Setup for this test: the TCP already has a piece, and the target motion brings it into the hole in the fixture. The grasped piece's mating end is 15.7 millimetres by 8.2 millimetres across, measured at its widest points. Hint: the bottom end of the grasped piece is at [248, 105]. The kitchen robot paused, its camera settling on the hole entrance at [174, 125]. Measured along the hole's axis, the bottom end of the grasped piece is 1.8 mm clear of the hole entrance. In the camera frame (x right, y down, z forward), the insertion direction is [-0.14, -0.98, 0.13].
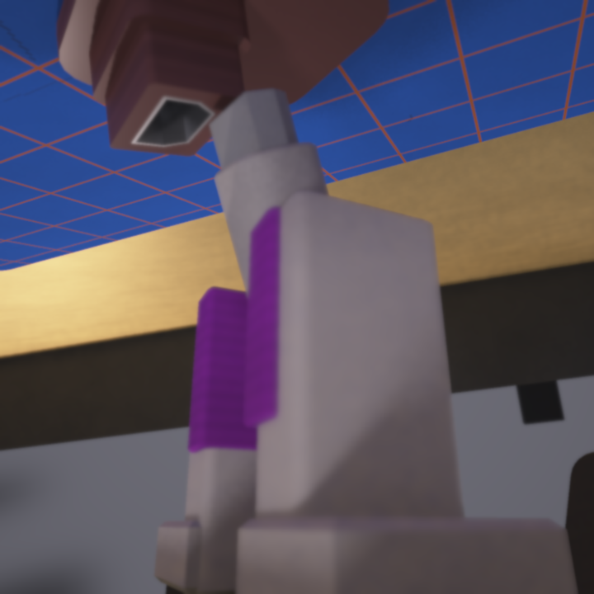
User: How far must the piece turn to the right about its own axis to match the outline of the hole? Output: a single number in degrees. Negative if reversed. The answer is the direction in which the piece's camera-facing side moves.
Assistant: 7
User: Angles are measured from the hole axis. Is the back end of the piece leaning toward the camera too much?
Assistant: No
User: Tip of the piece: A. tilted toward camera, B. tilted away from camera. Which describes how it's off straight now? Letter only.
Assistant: A
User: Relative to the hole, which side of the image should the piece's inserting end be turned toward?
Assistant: Right
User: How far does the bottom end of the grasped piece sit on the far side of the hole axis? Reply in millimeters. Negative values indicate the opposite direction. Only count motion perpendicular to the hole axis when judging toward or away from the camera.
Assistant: -9
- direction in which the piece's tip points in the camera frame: [-0.26, -0.96, -0.12]
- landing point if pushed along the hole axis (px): [246, 94]
